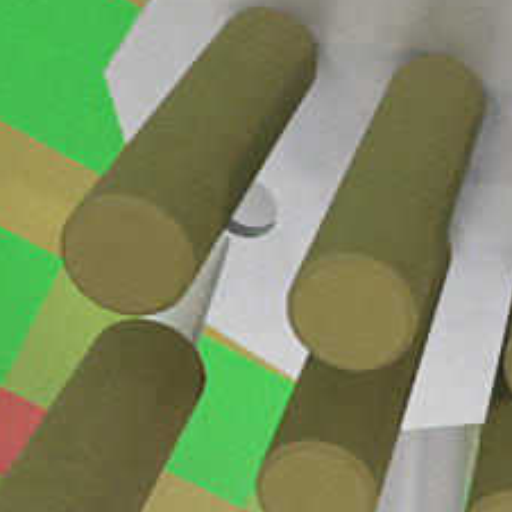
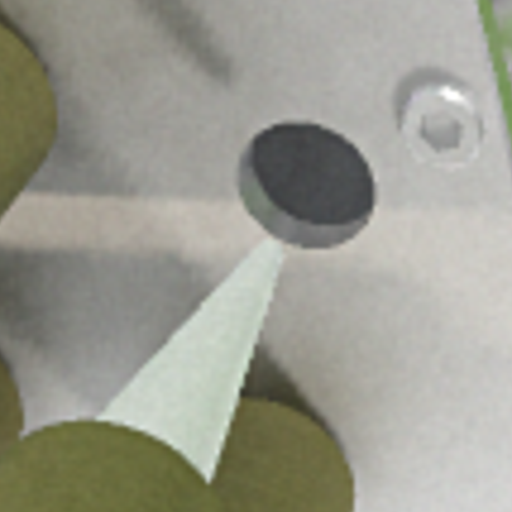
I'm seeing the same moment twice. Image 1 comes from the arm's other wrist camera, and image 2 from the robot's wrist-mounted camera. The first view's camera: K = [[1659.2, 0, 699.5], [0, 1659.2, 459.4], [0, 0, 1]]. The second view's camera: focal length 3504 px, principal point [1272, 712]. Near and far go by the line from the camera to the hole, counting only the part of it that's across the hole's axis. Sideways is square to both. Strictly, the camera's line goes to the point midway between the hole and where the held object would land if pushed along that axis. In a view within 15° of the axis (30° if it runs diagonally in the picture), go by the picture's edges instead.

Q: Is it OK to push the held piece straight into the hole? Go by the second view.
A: Yes. It's lined up and straight, so push it straight in.
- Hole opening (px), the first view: [245, 208]
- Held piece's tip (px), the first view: [224, 239]
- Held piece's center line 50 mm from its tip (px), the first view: [131, 398]
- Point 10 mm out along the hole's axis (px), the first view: [230, 233]
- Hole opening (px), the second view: [306, 185]
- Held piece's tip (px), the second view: [270, 252]
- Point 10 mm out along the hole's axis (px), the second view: [274, 239]
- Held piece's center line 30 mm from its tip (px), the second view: [160, 439]
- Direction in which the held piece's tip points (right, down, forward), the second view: [0.00, -0.53, 0.85]
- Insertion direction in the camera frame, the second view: [0.00, -0.53, 0.85]
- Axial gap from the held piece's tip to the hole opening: 12.4 mm
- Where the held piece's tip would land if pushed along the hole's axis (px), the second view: [309, 185]
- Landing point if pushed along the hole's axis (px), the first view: [243, 208]
